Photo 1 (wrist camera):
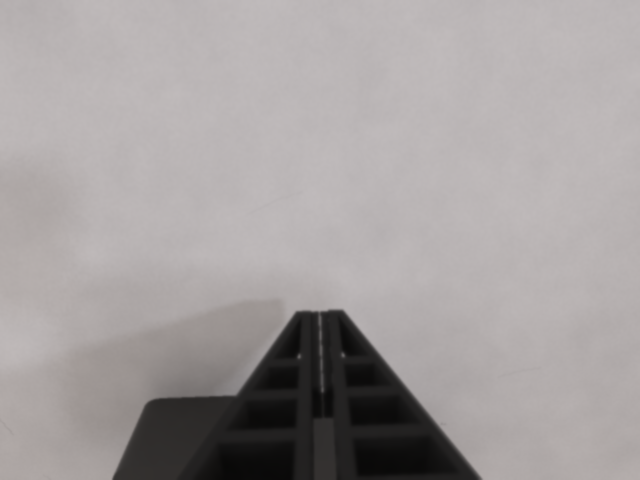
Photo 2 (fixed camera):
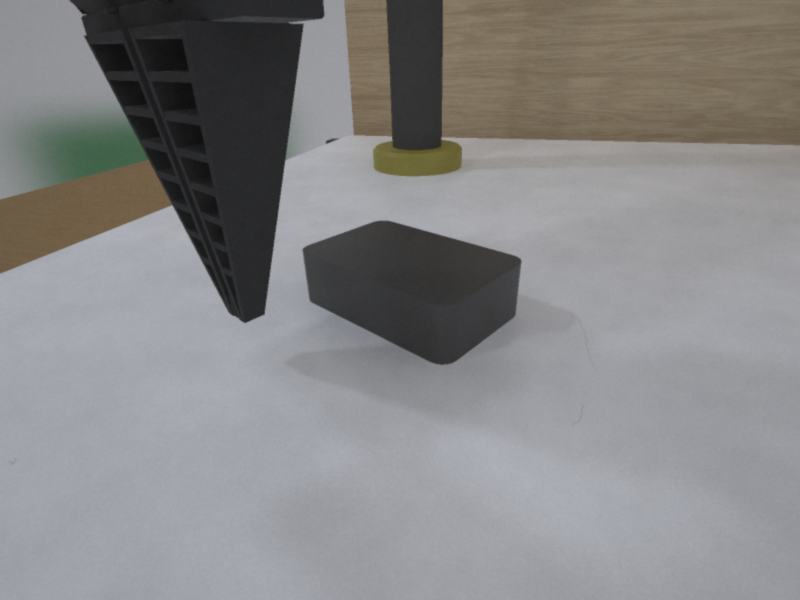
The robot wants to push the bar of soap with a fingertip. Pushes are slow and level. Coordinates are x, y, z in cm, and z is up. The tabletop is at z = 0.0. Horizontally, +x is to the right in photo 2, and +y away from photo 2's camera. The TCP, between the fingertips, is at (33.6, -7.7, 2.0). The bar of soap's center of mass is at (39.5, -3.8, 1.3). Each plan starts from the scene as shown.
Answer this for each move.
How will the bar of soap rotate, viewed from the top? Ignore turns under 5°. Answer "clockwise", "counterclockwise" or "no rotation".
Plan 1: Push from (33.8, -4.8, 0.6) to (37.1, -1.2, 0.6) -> clockwise
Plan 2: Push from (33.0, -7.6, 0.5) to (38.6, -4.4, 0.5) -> no rotation
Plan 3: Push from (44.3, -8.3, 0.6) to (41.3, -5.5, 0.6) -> no rotation
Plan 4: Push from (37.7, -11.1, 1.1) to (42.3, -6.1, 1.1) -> counterclockwise
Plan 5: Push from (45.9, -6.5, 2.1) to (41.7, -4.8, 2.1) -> no rotation
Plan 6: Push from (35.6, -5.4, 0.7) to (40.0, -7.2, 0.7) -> counterclockwise
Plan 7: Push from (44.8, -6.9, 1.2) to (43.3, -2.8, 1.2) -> counterclockwise
